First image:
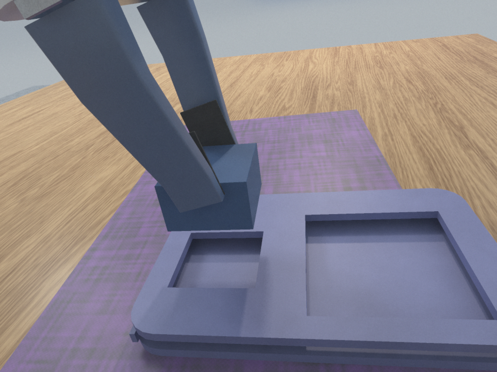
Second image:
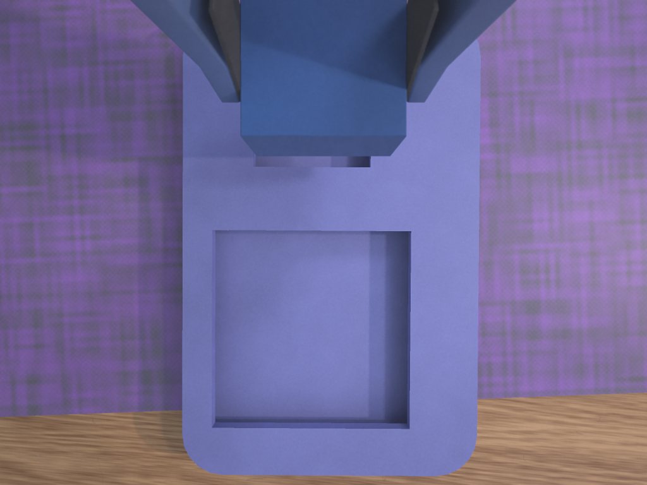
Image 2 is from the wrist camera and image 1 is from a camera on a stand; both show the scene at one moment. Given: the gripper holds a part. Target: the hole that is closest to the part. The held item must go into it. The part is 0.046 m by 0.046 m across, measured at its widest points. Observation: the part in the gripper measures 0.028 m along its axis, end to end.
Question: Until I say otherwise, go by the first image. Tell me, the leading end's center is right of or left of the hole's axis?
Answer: right

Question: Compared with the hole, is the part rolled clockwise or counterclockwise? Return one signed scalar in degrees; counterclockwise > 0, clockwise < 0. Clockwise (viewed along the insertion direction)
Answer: 0

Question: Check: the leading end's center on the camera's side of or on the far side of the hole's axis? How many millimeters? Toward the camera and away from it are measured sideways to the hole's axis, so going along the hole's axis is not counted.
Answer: far side, 3 mm

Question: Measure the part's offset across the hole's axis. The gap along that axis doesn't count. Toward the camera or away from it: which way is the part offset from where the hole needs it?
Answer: Away
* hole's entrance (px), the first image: (219, 257)
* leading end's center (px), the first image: (218, 206)
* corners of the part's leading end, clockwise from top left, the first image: (190, 187), (261, 184), (253, 229), (167, 231)
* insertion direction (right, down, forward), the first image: [0.12, 0.86, 0.49]
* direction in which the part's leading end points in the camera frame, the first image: [0.12, 0.86, 0.49]
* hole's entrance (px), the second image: (312, 108)
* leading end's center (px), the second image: (323, 89)
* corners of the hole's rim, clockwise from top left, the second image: (253, 49), (371, 49), (370, 167), (253, 166)
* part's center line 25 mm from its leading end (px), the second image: (323, 57)
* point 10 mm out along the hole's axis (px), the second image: (311, 100)
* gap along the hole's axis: 34 mm
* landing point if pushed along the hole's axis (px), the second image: (323, 118)
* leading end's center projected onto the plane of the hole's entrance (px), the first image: (227, 251)
